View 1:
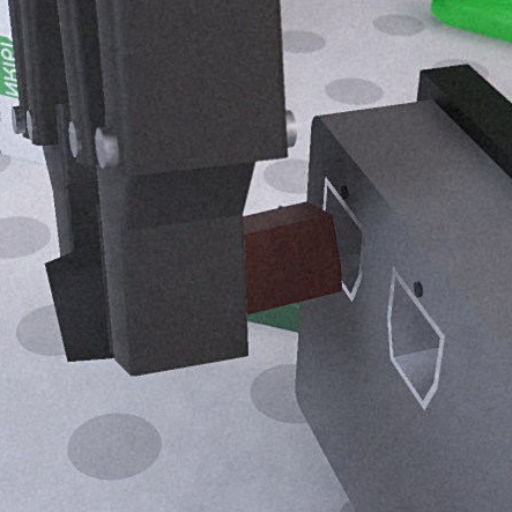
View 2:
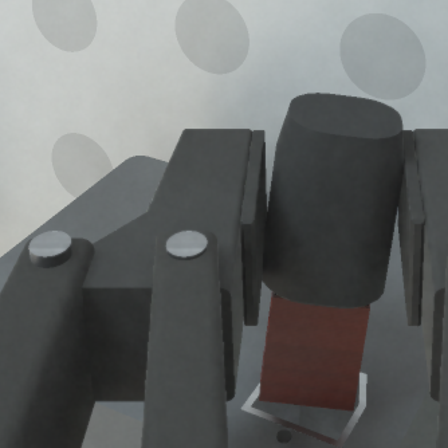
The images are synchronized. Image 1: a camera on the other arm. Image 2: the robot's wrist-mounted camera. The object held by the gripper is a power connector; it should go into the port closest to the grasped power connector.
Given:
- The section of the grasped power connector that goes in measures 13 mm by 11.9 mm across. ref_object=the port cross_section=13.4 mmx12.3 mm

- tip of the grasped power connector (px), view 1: (326, 246)
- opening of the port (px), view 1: (341, 242)
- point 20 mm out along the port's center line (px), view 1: (213, 265)
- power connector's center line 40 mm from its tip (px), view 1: (58, 311)
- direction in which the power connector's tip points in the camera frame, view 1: [0.95, -0.22, 0.20]
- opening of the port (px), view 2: (312, 394)
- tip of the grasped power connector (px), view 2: (306, 378)
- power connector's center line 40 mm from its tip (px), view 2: (345, 117)
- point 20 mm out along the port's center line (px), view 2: (318, 275)
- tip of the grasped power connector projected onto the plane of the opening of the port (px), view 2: (305, 394)
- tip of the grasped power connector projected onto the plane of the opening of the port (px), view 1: (344, 243)
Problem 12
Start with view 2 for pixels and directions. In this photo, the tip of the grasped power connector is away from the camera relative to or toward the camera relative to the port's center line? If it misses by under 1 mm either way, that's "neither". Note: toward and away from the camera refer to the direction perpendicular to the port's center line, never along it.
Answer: neither
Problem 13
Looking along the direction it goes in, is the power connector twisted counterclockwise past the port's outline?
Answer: Yes.
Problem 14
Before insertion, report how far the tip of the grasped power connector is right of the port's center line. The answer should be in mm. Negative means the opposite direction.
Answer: -0.9
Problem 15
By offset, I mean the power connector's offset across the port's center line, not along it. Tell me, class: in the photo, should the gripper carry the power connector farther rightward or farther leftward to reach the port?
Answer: It should carry it farther rightward.
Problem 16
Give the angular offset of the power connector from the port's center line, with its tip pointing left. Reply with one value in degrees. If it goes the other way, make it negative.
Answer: 5.2
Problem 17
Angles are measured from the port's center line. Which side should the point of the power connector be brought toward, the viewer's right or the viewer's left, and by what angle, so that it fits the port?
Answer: The viewer's right, 5.2°
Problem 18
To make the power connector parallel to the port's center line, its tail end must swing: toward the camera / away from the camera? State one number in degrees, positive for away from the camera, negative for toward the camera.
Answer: -4.9
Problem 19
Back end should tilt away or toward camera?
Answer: toward
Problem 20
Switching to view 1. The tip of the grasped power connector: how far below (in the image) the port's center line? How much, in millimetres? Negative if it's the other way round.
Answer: 0.1
